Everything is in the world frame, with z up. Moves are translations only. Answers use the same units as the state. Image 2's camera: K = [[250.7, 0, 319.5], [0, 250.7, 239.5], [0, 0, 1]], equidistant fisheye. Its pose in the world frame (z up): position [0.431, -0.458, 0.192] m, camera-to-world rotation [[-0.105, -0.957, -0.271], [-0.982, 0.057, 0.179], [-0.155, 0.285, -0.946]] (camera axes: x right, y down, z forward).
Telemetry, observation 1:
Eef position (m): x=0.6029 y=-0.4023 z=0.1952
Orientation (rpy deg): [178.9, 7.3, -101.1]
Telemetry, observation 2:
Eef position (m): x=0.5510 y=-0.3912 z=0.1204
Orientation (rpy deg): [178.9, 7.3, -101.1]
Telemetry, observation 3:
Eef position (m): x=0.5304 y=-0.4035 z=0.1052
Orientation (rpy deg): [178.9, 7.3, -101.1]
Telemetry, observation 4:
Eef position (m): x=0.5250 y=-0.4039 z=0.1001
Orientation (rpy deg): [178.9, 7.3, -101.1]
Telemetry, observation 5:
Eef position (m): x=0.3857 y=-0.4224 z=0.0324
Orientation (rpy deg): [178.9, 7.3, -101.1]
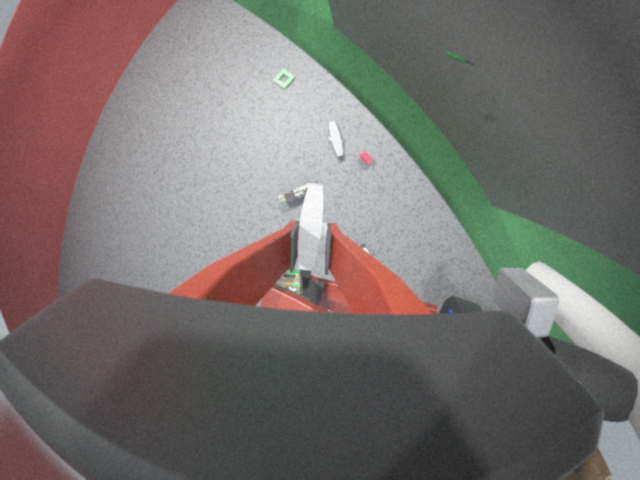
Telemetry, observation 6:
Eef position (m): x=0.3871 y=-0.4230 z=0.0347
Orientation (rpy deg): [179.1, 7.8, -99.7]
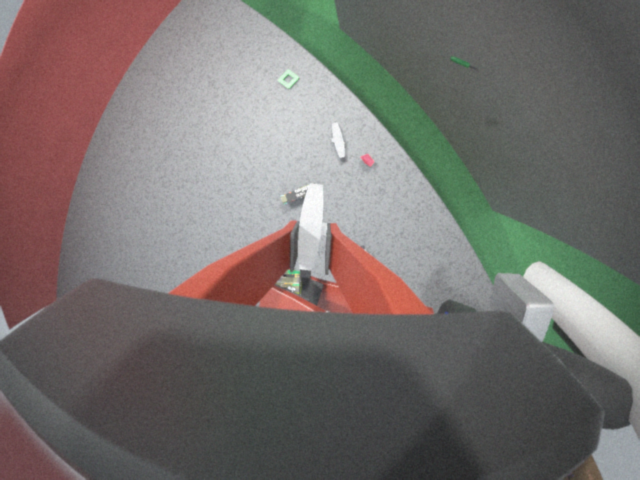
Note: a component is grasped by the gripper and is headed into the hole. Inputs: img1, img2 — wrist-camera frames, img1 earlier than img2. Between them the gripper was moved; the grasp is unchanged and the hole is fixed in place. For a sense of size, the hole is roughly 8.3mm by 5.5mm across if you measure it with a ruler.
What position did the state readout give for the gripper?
x=0.3871 y=-0.4230 z=0.0347

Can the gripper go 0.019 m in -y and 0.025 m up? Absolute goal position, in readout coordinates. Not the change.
x=0.3871 y=-0.4420 z=0.0597
